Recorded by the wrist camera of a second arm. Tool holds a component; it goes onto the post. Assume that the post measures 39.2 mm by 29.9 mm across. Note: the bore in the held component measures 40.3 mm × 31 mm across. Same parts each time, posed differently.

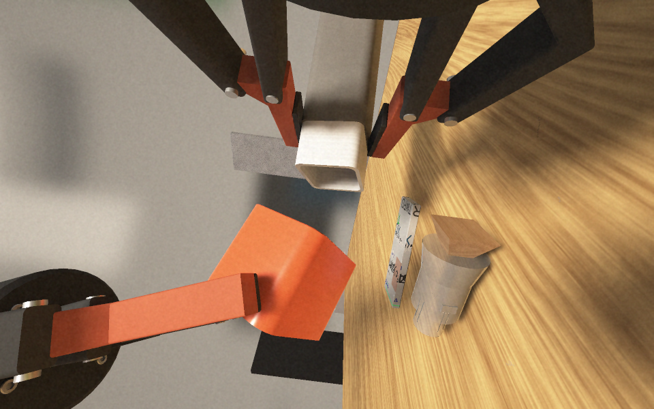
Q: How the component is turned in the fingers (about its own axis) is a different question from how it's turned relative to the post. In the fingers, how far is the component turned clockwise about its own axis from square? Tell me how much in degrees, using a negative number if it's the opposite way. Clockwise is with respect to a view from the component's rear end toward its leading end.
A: -15

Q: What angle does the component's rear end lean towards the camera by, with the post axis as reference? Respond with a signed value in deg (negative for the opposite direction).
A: 3

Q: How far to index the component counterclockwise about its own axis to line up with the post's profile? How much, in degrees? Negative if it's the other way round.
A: -15

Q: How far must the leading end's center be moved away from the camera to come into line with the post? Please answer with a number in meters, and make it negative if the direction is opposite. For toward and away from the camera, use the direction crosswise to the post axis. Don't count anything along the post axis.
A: 0.0221

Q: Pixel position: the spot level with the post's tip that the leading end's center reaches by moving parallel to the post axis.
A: (320, 161)

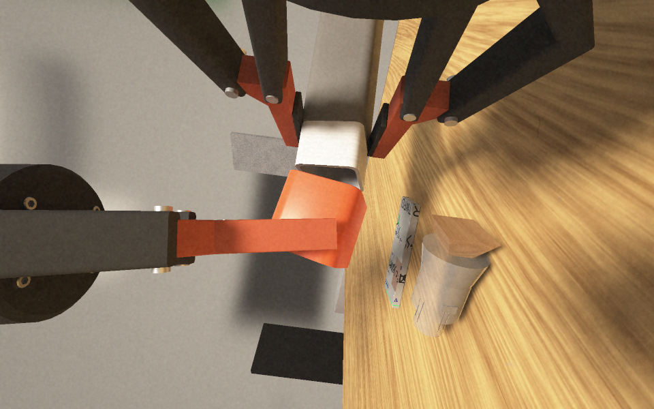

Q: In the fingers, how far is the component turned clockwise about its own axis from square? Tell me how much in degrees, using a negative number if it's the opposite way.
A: -22

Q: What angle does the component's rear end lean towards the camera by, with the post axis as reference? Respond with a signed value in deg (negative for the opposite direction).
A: -4

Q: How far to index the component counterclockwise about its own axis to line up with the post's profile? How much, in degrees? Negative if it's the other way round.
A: 0

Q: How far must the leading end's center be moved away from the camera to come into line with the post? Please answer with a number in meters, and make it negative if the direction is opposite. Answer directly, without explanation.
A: 0.0051

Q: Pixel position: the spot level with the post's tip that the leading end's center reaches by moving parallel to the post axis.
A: (333, 176)

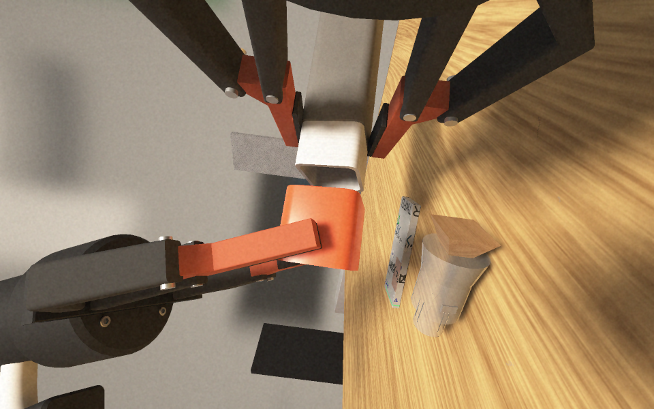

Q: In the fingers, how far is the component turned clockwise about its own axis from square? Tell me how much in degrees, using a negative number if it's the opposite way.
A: 0

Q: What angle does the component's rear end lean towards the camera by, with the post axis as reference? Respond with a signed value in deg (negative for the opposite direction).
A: 0

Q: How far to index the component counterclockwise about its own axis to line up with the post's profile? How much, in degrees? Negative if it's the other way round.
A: 0

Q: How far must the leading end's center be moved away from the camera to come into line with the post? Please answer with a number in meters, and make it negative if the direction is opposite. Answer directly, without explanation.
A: 0.0000

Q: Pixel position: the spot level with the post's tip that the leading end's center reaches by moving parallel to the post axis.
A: (332, 179)

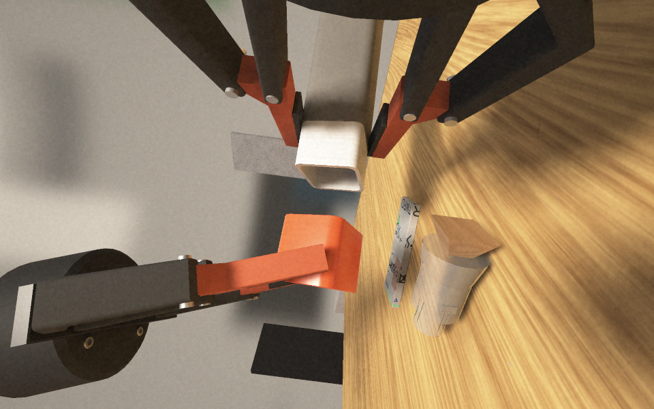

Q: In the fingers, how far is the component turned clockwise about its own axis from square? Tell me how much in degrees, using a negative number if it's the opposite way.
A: -23

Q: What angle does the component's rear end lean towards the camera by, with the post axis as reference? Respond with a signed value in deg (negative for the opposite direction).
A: 5

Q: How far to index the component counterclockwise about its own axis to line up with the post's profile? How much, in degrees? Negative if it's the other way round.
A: -12

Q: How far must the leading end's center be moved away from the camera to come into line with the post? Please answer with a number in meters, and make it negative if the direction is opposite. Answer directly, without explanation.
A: -0.0190

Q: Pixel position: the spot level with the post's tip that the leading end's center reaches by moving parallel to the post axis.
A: (331, 189)

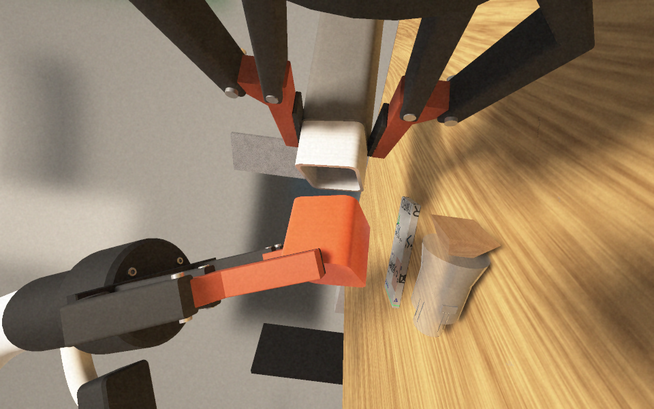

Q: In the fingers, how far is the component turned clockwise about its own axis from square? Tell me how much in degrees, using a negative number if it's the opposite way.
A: -8

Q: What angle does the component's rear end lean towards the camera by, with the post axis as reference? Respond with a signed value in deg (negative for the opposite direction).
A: 15

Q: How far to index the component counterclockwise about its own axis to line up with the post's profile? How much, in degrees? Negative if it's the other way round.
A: -9

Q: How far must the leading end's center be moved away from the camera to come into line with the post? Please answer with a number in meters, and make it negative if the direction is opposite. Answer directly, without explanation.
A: -0.0133

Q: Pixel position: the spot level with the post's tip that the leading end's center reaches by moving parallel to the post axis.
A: (338, 187)

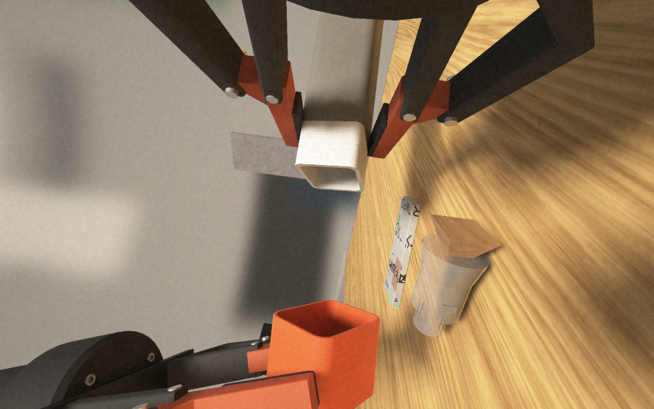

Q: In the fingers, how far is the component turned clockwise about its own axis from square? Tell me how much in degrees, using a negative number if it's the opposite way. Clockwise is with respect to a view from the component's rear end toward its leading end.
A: -29

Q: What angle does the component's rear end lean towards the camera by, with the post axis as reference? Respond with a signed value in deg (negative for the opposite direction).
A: -9

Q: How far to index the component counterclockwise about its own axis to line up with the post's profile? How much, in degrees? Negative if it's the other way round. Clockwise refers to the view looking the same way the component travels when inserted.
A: -29

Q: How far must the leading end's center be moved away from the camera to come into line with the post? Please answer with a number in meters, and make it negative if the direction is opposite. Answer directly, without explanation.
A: 0.0013

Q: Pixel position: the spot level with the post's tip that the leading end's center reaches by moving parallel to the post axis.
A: (346, 180)

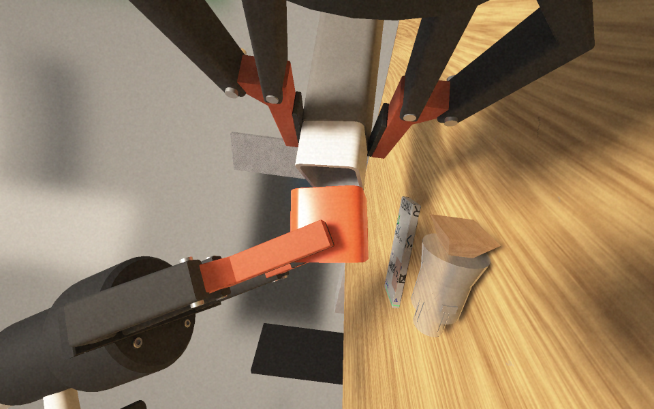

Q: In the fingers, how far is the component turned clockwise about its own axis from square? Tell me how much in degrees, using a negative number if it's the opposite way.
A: 0

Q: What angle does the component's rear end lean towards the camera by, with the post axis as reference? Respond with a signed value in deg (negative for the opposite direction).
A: -3

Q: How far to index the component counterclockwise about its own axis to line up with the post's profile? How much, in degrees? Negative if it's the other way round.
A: 0

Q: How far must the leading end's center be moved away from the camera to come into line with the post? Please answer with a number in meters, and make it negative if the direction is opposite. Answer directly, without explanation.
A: -0.0039

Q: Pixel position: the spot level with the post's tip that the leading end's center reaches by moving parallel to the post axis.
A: (334, 182)

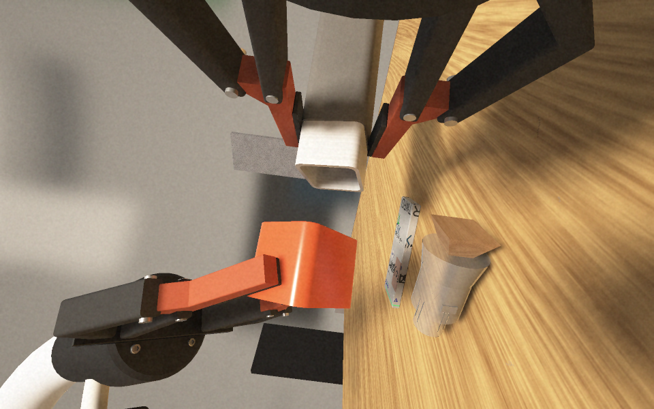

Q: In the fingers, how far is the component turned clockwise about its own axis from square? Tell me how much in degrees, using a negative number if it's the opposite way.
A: -3

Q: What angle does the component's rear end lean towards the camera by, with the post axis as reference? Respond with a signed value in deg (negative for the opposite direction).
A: 4

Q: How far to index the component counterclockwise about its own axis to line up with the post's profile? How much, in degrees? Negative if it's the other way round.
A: -22

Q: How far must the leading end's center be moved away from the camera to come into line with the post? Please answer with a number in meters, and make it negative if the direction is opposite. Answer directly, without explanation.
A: -0.0022

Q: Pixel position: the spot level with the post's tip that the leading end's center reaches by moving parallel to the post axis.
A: (320, 178)
